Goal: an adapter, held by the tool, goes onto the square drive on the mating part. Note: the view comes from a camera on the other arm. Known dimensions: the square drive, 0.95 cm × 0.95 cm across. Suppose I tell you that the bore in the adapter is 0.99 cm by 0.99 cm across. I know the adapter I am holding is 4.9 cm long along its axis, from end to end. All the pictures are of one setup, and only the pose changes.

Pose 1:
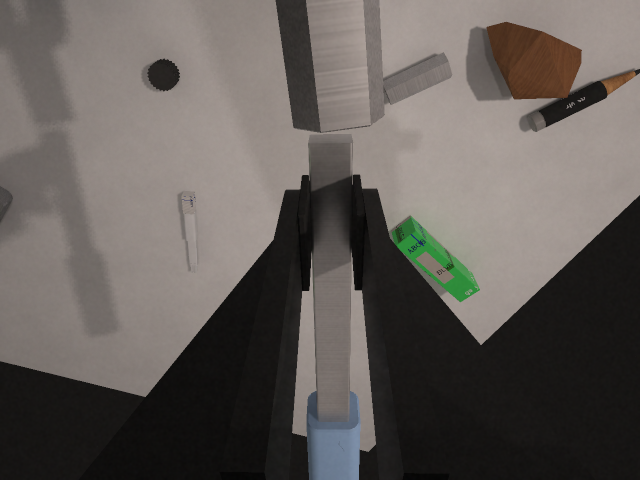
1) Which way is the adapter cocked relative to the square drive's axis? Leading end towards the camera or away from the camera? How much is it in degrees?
0°
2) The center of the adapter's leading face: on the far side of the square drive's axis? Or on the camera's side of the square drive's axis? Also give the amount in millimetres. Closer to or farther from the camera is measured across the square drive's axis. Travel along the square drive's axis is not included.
Far side, 0.9 mm
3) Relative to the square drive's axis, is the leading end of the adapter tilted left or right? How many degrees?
Right, 5°
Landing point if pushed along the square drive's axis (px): (339, 137)
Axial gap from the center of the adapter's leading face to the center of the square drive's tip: 3.2 mm

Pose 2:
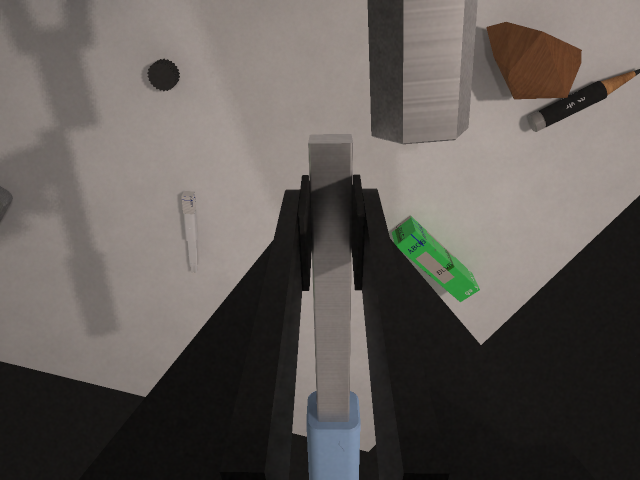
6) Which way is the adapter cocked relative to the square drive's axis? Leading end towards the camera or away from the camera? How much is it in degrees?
Away, 1°
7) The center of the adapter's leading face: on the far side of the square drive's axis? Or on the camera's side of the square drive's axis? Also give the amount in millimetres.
Camera's side, 1.5 mm
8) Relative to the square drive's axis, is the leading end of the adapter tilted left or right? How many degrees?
Right, 4°
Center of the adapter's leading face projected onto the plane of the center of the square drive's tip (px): (419, 140)
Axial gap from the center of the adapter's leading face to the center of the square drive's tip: 1.5 mm

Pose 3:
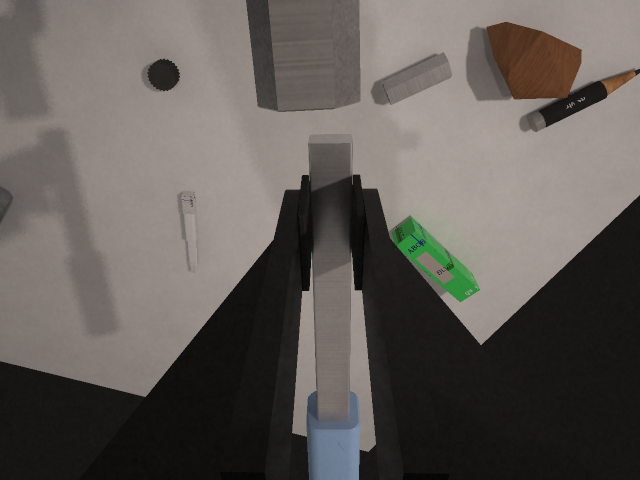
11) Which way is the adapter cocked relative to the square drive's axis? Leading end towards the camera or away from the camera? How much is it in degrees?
Towards, 1°
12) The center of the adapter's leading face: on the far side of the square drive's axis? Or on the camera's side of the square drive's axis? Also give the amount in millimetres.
Camera's side, 7.1 mm
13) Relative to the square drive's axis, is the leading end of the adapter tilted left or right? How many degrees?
Right, 2°
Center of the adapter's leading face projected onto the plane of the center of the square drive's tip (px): (310, 146)
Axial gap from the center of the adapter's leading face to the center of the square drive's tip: 8.1 mm

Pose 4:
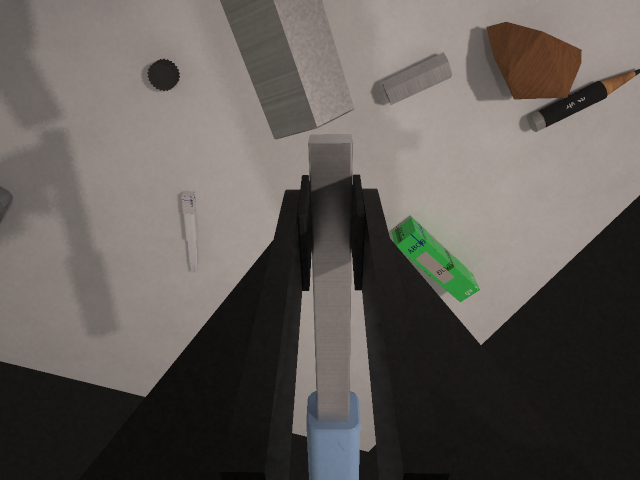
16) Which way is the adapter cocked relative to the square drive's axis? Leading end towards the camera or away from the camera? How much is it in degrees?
0°
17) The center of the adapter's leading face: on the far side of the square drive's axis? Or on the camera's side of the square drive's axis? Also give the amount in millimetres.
Camera's side, 0.1 mm
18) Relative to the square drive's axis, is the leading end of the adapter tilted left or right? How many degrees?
Right, 18°
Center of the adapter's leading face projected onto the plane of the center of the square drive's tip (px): (312, 139)
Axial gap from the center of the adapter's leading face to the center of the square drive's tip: 3.7 mm

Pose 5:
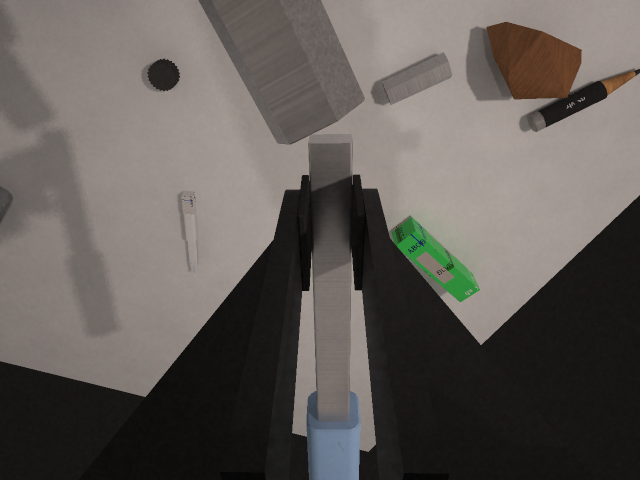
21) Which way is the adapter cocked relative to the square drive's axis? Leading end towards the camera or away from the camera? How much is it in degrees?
Towards, 2°
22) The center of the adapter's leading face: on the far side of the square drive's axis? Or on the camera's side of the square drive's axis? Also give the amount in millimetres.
Camera's side, 6.2 mm
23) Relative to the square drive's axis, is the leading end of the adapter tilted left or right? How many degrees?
Right, 26°
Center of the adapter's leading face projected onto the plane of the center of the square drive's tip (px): (320, 145)
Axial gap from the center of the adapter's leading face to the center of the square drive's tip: 4.4 mm

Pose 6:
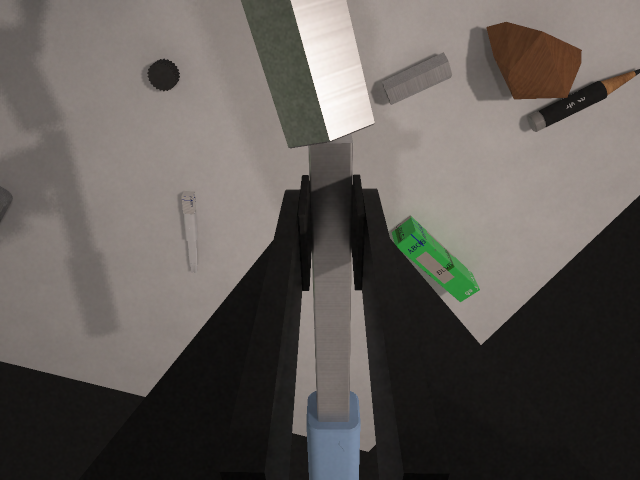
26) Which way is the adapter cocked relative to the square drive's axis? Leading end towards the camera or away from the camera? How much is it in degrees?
Towards, 1°
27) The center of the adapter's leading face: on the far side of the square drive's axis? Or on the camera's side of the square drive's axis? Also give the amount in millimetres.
Camera's side, 5.1 mm
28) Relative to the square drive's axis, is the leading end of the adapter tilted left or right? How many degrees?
Right, 15°
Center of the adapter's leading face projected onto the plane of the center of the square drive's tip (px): (331, 143)
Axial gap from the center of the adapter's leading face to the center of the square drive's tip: 2.4 mm

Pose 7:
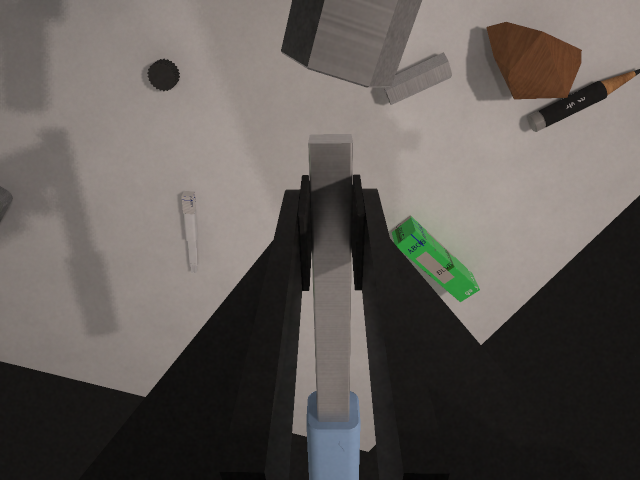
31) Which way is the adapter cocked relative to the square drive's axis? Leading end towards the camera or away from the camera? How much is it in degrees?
Away, 4°
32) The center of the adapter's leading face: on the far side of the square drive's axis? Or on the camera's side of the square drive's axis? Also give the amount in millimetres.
Camera's side, 13.6 mm
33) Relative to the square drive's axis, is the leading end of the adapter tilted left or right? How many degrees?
Left, 18°
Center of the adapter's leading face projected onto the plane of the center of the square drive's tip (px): (336, 153)
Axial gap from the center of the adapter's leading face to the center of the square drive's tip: 14.6 mm

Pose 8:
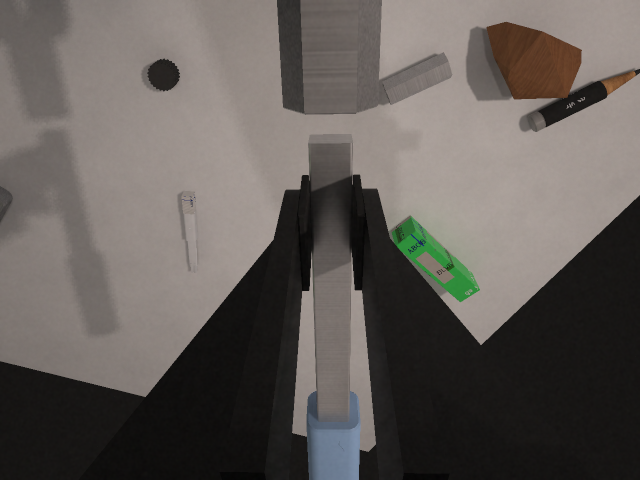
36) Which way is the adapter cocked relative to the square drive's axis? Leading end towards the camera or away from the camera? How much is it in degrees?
0°
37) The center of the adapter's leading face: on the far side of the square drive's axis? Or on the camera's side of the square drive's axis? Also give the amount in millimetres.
0.0 mm
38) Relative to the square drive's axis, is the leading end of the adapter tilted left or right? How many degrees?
0°
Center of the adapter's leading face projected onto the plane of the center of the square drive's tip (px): (330, 138)
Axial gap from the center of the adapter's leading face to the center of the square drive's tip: 6.5 mm
